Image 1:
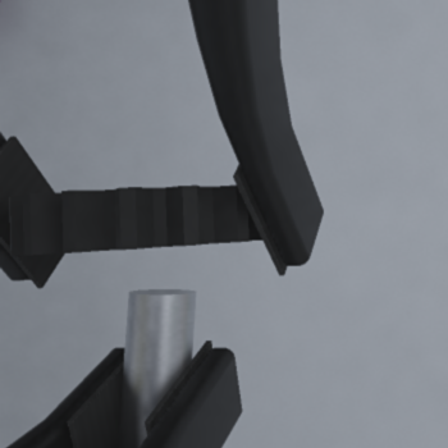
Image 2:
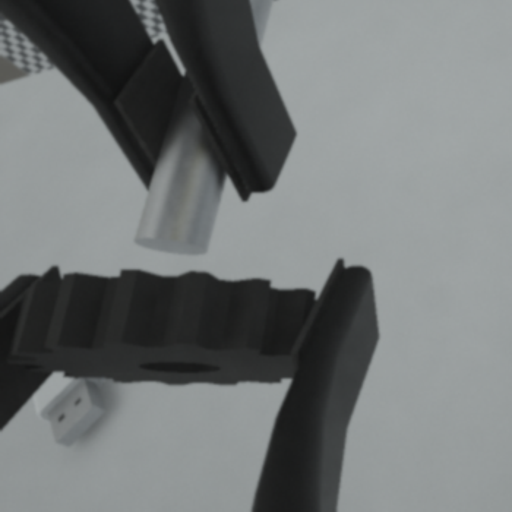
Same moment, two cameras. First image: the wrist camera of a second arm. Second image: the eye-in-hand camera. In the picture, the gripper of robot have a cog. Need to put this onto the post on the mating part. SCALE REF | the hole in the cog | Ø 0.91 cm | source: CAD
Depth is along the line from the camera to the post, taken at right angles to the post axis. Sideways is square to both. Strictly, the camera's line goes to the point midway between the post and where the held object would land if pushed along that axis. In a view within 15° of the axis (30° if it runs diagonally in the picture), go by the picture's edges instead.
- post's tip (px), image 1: [163, 291]
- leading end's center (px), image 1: [160, 245]
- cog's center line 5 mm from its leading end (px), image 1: [159, 211]
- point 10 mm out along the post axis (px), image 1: [168, 219]
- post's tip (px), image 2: [171, 246]
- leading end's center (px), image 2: [192, 304]
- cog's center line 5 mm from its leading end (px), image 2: [184, 345]
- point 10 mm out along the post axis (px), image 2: [147, 330]
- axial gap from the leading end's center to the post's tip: 6.2 mm
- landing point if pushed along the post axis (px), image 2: [205, 254]
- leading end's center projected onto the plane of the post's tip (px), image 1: [157, 289]
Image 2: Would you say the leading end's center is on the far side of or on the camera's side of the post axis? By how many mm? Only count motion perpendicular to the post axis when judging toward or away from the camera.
far side, 1.7 mm
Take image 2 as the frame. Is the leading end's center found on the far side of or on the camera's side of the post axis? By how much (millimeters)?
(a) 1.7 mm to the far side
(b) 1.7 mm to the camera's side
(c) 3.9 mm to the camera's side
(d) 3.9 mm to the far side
a
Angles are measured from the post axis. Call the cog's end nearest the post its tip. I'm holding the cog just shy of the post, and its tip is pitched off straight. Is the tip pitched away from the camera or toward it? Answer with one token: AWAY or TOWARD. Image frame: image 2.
AWAY
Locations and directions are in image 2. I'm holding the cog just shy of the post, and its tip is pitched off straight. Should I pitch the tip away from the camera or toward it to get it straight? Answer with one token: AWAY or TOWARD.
TOWARD
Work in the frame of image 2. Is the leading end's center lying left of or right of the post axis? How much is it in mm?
right, 4.1 mm
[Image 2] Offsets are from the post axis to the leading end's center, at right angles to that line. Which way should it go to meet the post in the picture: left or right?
Left
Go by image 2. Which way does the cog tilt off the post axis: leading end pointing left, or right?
left
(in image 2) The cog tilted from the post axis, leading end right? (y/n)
no
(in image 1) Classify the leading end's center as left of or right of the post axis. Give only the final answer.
left
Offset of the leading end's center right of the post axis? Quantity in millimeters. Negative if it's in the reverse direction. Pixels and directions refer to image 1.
-0.8
